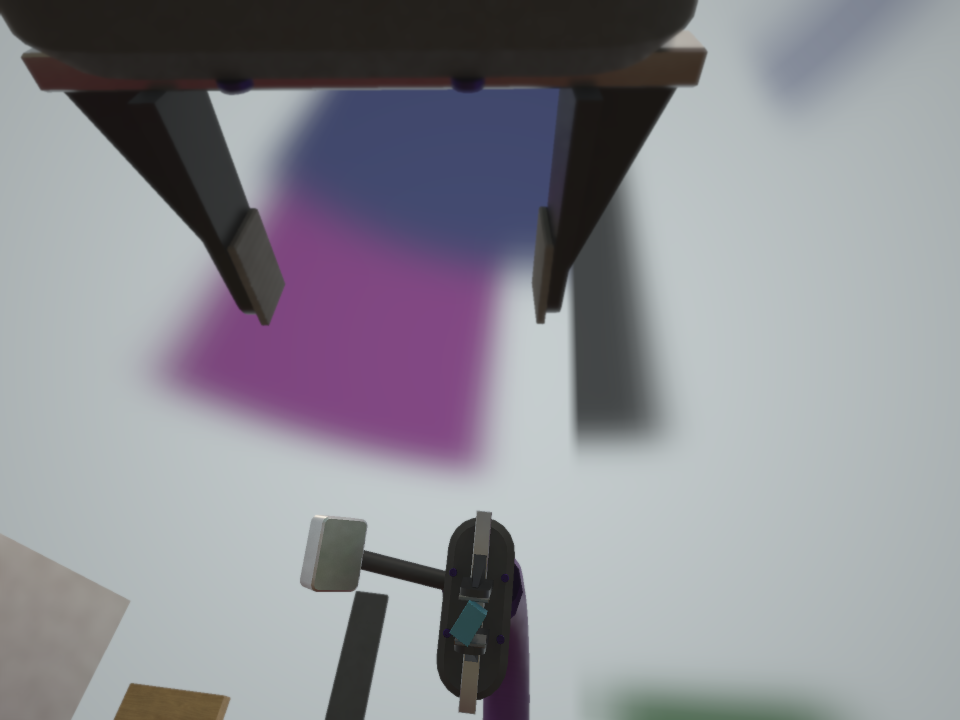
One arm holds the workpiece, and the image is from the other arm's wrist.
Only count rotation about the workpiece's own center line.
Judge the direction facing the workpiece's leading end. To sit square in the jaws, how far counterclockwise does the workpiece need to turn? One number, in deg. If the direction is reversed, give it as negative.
28
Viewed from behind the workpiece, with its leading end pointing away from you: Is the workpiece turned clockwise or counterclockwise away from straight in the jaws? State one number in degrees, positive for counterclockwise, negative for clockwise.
28
